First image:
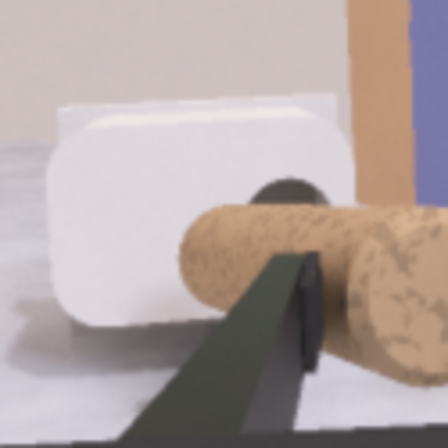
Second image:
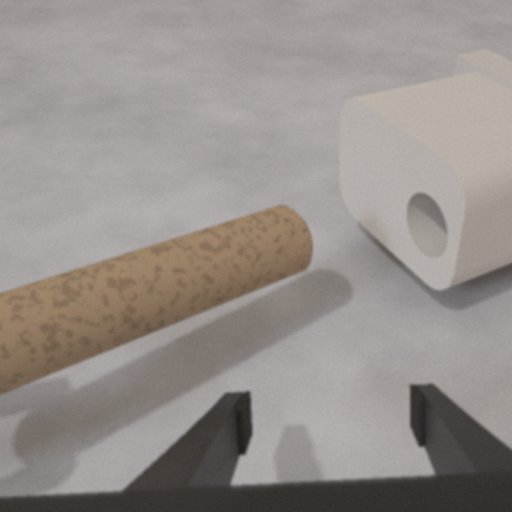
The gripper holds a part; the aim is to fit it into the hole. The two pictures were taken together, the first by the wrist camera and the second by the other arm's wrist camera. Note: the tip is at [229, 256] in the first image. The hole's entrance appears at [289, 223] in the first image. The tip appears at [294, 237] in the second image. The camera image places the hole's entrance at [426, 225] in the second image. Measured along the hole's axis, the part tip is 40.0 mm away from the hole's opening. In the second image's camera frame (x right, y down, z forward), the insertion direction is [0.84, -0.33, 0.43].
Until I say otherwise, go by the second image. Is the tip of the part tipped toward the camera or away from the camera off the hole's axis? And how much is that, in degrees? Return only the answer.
13° away
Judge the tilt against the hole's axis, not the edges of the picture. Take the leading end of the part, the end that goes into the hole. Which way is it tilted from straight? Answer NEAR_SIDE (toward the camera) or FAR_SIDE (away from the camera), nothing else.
FAR_SIDE
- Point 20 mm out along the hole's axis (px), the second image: [374, 243]
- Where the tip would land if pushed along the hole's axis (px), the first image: [225, 229]
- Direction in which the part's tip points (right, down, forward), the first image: [-0.41, 0.06, 0.91]
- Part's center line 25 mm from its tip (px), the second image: [226, 261]
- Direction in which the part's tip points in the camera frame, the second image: [0.71, -0.36, 0.60]
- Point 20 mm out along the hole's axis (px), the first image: [295, 235]
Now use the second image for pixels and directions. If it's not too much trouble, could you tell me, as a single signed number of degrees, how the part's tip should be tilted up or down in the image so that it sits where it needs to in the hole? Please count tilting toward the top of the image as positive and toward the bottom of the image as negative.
-3°
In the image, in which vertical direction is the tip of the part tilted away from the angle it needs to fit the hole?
Up
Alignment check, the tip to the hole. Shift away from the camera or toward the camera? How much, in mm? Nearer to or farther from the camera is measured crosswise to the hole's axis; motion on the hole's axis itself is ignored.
11.8 mm toward
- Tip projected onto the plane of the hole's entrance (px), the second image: [399, 204]
